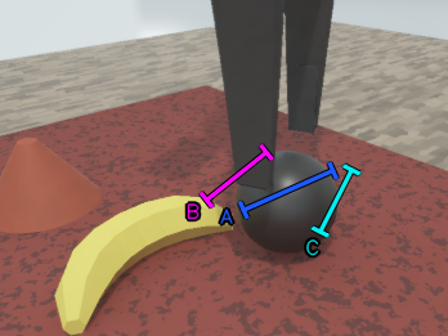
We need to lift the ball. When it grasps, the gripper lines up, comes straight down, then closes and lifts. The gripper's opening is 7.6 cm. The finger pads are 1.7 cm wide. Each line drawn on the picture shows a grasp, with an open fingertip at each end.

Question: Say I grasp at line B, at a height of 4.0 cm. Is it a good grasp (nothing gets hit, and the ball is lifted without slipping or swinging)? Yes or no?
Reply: No
